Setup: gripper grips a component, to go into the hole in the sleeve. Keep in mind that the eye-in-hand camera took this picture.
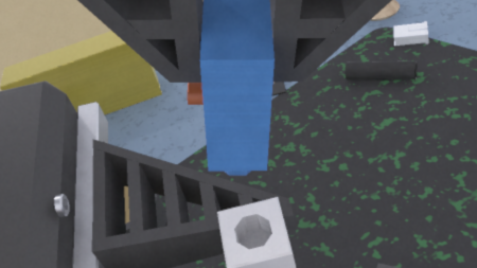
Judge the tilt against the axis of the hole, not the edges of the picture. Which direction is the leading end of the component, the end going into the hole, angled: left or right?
left
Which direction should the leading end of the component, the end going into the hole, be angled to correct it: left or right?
right
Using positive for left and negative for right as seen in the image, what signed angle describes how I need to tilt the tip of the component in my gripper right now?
-10°
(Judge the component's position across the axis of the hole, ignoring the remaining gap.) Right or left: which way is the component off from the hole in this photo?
It's off to the right.
